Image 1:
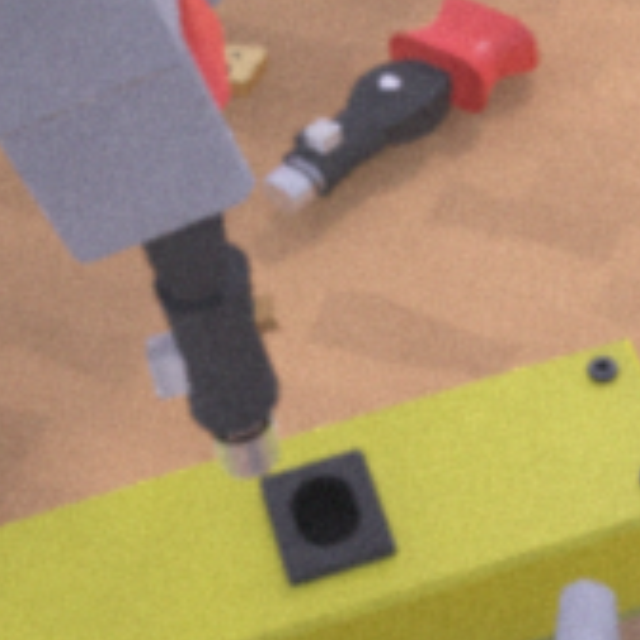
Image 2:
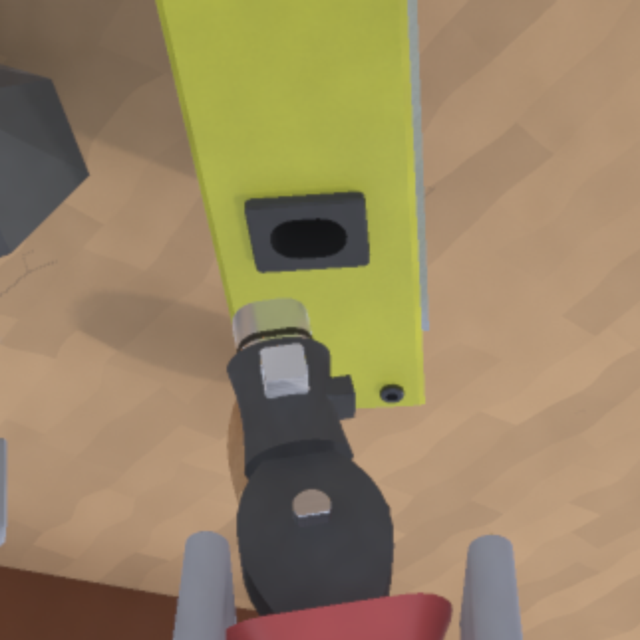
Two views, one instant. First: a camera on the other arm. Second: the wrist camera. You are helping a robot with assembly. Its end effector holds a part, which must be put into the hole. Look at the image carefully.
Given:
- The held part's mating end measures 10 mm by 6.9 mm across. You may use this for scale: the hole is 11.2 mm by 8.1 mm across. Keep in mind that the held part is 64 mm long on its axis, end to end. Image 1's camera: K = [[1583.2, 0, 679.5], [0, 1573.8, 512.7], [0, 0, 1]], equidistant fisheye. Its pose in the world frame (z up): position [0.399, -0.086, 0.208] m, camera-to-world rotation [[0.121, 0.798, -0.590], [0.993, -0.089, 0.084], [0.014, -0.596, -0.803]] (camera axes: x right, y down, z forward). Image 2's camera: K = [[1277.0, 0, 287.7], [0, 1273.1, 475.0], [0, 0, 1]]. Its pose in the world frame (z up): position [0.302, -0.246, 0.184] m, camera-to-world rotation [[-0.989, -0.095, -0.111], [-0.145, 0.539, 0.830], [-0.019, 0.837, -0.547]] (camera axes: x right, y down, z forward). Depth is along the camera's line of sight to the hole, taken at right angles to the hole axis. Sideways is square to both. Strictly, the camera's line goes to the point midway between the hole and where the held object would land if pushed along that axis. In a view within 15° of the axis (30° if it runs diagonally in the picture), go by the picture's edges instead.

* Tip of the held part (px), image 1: [249, 450]
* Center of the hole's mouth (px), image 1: [325, 510]
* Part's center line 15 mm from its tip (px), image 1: [219, 343]
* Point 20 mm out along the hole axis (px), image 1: [296, 404]
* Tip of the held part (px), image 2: [269, 316]
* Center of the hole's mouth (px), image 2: [308, 239]
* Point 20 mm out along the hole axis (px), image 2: [306, 347]
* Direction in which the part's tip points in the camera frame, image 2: [-0.16, -0.82, 0.54]
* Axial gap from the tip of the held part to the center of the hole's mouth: 20 mm
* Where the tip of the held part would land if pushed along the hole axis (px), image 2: [273, 208]
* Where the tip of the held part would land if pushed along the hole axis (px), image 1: [282, 553]
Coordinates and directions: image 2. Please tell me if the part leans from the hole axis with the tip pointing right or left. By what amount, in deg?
10 degrees left
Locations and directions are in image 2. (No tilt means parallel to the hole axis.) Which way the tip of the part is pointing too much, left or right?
It points too much to the left.
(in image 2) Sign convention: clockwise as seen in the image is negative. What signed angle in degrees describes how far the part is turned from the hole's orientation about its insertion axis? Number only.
-5
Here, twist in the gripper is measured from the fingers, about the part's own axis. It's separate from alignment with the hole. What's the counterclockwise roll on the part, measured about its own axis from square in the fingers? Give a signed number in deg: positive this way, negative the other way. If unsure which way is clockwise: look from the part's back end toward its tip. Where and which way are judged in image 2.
0
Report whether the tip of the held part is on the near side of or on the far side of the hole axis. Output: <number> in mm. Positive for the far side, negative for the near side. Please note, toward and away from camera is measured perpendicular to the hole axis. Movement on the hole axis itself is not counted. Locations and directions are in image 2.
-6
